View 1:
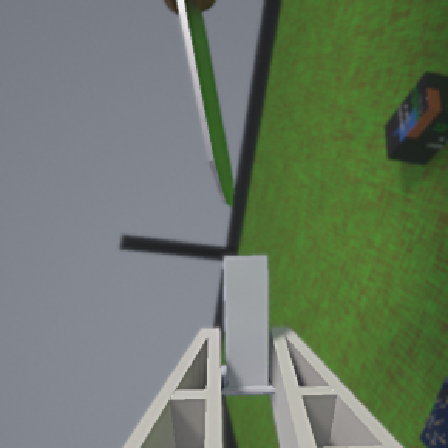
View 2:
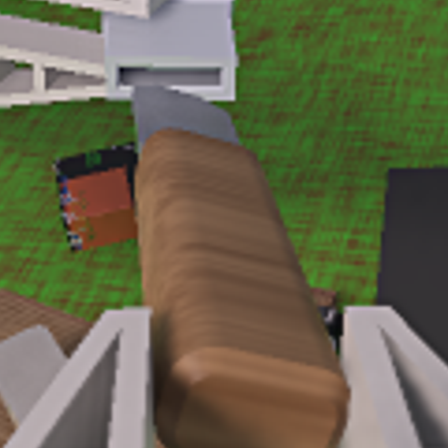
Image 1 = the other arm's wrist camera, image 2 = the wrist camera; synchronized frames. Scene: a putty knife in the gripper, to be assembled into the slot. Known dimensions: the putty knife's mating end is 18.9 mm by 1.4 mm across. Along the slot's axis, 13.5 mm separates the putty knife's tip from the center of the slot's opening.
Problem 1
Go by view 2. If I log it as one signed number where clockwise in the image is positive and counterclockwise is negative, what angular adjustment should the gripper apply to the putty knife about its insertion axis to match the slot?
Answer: -15°

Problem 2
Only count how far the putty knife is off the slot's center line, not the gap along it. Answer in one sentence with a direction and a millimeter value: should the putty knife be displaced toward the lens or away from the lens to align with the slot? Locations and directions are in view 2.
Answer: It should be displaced 3.3 mm away from the lens.

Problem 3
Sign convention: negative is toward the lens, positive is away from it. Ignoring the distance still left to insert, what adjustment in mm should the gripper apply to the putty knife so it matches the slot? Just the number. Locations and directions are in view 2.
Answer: 3.3

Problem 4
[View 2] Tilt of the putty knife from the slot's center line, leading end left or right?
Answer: Left

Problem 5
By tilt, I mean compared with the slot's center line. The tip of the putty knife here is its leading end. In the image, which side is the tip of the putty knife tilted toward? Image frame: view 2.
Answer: Left

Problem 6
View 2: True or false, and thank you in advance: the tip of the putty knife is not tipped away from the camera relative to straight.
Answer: False

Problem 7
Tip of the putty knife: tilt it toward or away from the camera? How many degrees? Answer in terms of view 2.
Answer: Toward, 10°

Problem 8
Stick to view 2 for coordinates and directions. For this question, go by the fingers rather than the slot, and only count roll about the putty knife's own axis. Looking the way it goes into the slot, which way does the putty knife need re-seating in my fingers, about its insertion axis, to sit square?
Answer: Counterclockwise

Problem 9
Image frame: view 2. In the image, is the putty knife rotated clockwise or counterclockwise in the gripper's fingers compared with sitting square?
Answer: clockwise
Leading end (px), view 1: [228, 204]
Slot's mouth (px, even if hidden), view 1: [242, 260]
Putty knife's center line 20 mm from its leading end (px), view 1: [212, 119]
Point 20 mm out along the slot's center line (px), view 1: [241, 174]
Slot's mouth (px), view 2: [170, 78]
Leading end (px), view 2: [178, 92]
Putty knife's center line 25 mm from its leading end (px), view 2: [187, 130]
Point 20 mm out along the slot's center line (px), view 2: [172, 123]
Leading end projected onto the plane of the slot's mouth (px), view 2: [176, 63]
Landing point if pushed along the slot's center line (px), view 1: [229, 260]

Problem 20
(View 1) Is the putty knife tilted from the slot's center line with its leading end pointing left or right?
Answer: Right
